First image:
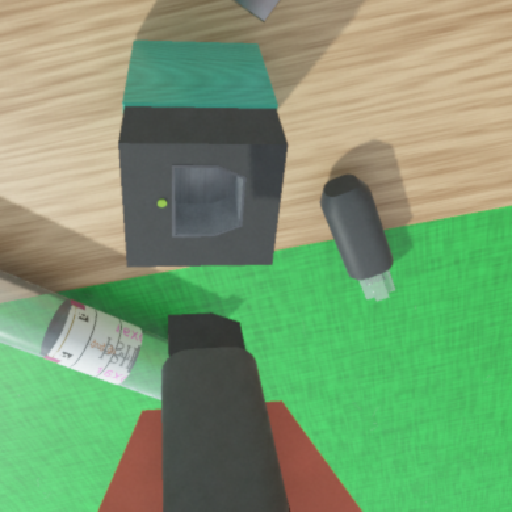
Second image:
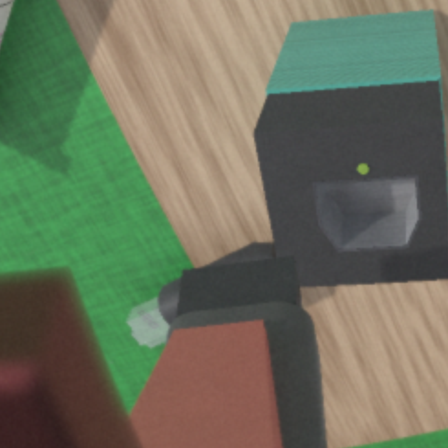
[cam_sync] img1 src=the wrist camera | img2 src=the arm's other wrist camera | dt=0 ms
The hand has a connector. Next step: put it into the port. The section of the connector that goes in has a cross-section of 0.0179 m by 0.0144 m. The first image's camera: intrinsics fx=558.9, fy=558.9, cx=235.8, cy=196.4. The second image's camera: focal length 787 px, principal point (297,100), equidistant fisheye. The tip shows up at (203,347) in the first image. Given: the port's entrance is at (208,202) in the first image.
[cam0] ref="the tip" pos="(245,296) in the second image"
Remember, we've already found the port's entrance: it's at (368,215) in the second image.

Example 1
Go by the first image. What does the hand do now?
Tilt the connector's tail end 3° left and 9° away from the camera, pivoting on its tip. Move the connector 2.9 mm right and 18.6 mm towards the camera. Then guide it straight in.
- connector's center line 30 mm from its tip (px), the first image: (218,478)
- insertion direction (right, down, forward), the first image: [-0.09, -0.58, 0.81]
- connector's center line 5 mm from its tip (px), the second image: (245,316)
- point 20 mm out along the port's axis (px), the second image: (363,282)
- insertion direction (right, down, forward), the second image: [0.12, -0.42, 0.90]
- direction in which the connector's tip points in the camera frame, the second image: [-0.03, -0.43, 0.90]
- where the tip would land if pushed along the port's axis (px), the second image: (268,214)
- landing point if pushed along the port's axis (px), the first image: (199,265)

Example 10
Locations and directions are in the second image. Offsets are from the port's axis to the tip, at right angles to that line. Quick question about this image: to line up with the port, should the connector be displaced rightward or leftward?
It should be displaced rightward.
